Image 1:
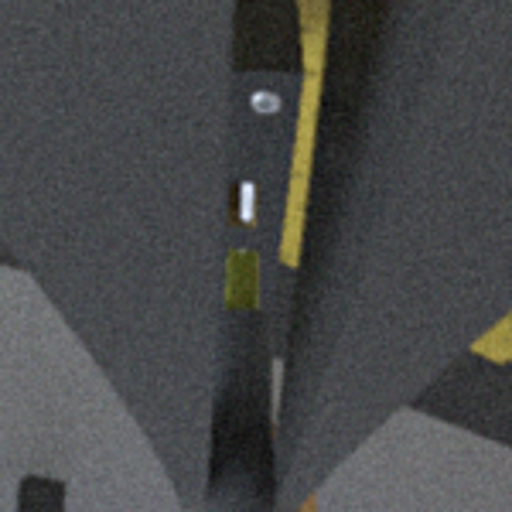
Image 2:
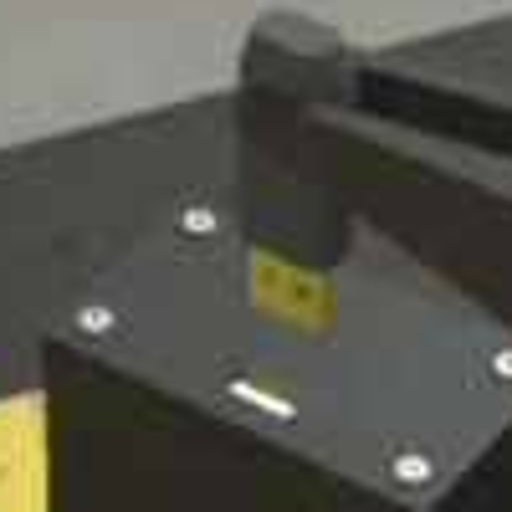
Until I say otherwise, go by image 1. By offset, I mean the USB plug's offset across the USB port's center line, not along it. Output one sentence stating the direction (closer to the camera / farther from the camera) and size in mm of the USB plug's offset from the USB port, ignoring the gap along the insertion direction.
The USB plug is 4 mm closer to the camera.
